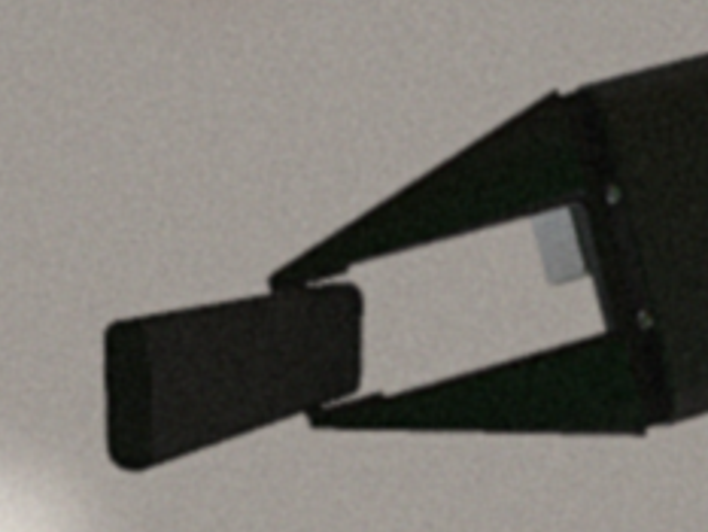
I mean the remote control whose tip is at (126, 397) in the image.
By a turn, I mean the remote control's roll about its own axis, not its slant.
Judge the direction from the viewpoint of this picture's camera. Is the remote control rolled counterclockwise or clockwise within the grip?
Clockwise
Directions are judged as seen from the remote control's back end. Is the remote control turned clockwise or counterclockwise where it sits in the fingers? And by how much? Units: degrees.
Counterclockwise, 19°
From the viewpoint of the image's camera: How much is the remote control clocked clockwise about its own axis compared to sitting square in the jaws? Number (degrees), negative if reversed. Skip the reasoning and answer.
19
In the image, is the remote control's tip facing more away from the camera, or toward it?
Toward
